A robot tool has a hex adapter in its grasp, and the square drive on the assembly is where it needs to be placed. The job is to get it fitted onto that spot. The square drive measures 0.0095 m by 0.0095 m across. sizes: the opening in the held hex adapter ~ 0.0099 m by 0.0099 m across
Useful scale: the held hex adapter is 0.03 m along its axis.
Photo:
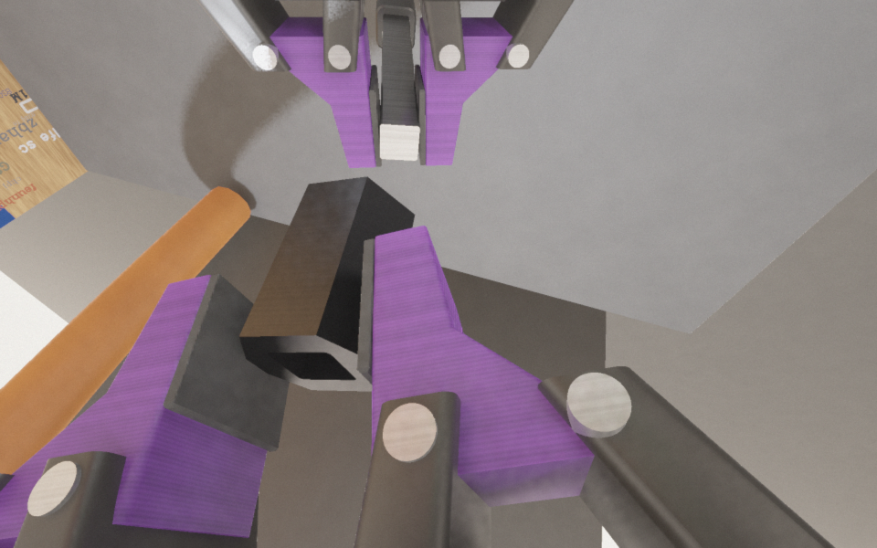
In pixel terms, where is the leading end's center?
(359, 218)

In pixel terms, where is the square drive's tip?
(399, 143)

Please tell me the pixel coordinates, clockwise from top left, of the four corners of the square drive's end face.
(379, 124), (420, 126), (417, 160), (380, 158)

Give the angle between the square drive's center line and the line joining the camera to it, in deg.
32

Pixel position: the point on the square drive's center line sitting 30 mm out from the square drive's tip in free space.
(402, 228)

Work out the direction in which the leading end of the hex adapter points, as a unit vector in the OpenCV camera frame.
[0.10, -0.80, 0.59]

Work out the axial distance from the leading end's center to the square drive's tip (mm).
30.0

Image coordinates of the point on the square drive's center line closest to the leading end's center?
(402, 228)

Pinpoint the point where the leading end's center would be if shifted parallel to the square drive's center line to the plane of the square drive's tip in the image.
(365, 132)

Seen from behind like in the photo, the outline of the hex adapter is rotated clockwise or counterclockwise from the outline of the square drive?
counterclockwise

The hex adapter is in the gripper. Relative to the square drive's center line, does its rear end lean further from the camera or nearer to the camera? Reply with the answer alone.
further

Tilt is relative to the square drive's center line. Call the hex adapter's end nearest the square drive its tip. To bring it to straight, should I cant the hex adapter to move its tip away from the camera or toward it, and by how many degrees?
Tip away from the camera, 4°

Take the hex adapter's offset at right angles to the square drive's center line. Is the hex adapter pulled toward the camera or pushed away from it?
pulled

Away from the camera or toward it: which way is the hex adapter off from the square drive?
toward

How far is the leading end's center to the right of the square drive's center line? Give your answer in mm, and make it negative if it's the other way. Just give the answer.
-8.2

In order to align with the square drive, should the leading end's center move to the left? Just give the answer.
no

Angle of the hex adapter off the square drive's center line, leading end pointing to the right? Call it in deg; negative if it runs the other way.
10

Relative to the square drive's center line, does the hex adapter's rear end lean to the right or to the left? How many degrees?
10° left
